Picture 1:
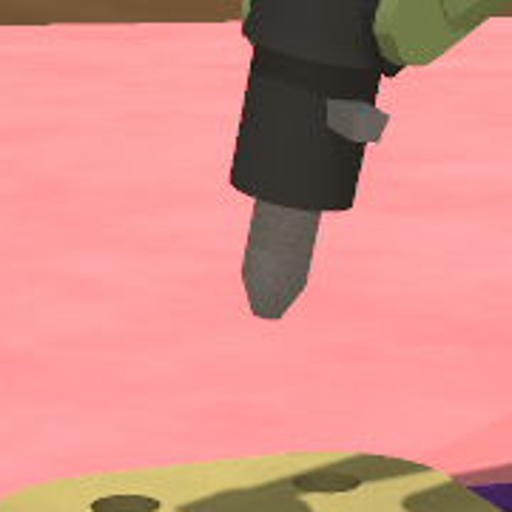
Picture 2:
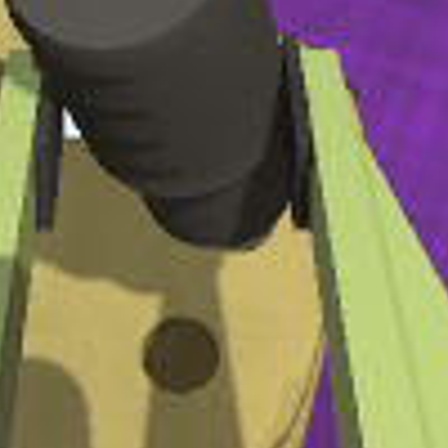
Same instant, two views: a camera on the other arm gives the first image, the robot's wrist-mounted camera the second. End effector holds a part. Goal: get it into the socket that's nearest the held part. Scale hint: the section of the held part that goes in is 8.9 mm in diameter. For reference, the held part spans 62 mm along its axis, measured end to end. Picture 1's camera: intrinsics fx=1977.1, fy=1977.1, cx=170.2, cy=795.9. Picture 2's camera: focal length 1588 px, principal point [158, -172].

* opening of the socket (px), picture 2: [180, 354]

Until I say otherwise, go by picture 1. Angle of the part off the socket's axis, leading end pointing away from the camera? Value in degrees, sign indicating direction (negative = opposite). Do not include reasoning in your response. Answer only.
4

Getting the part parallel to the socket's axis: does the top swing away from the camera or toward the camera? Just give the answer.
away

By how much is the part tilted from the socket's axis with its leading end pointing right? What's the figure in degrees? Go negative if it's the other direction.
-11

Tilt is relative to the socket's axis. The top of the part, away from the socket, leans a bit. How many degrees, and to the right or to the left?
11° to the right

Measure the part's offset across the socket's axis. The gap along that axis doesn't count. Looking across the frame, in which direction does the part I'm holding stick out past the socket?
To the left.
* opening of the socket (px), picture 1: [326, 482]
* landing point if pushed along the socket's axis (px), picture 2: [244, 316]
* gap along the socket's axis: 22.1 mm

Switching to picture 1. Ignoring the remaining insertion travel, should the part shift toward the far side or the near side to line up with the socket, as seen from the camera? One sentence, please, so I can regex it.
It should shift toward the near side.

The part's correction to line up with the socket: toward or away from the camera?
Toward
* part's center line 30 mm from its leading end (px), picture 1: [312, 85]
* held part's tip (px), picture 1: [266, 315]
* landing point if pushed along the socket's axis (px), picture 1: [264, 474]
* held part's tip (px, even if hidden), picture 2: [246, 230]
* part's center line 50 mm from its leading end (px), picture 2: [148, 15]
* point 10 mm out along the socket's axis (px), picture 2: [177, 318]
